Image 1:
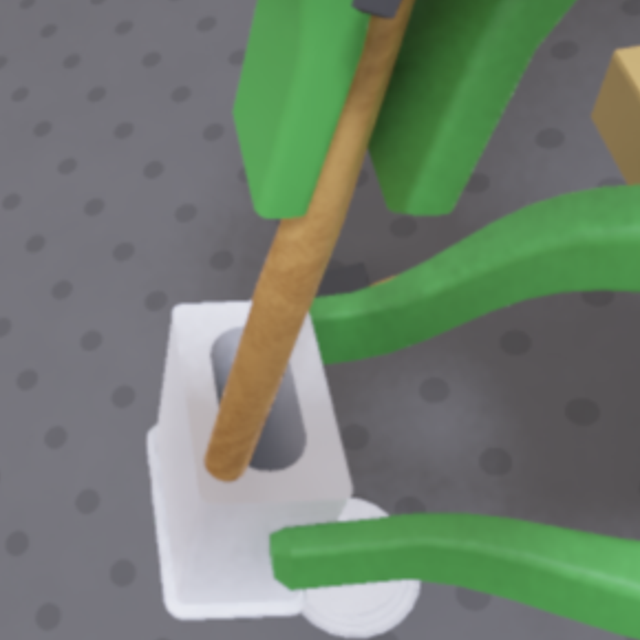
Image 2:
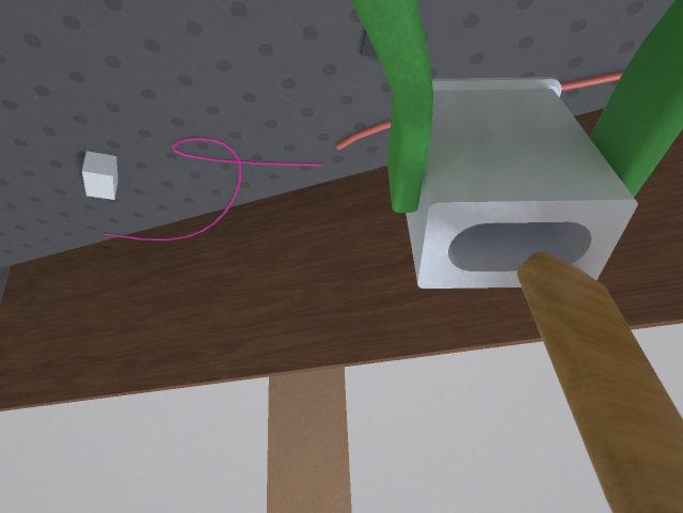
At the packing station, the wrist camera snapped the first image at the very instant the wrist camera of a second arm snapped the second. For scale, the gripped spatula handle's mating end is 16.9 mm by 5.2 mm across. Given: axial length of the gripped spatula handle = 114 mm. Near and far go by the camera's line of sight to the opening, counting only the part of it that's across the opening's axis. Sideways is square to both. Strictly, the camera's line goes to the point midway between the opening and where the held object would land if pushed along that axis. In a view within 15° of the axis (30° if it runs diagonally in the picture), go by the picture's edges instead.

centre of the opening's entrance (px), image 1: (256, 395)
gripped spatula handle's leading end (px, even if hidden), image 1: (235, 440)
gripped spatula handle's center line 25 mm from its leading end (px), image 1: (275, 326)
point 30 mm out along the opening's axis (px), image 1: (298, 249)
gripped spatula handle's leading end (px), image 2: (554, 265)
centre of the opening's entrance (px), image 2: (518, 248)
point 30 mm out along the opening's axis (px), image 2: (592, 431)
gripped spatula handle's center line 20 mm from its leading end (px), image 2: (605, 369)
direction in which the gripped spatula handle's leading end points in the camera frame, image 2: [0.00, -0.67, 0.74]
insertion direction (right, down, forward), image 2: [-0.01, -0.70, 0.71]
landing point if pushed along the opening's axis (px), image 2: (553, 264)
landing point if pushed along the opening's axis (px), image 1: (235, 441)

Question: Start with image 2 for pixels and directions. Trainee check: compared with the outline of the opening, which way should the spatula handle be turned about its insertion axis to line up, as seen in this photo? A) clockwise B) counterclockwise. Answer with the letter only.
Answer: B

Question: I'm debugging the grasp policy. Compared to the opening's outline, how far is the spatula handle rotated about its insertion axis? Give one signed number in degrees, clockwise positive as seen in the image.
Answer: 28°

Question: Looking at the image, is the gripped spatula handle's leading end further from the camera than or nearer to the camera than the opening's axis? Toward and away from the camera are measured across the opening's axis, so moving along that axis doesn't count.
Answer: further

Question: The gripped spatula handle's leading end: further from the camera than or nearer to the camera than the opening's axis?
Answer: further

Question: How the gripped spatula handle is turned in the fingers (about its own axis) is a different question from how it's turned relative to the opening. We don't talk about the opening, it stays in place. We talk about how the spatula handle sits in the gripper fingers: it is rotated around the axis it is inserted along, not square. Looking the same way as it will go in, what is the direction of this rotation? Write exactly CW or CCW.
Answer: CW

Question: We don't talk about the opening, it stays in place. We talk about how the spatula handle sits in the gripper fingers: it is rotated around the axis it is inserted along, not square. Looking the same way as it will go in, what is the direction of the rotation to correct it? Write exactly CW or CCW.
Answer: CCW

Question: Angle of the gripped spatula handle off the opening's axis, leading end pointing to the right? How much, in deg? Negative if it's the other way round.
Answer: -1

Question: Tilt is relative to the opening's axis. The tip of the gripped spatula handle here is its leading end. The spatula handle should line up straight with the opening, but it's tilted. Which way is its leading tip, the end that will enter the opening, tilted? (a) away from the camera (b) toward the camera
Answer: a
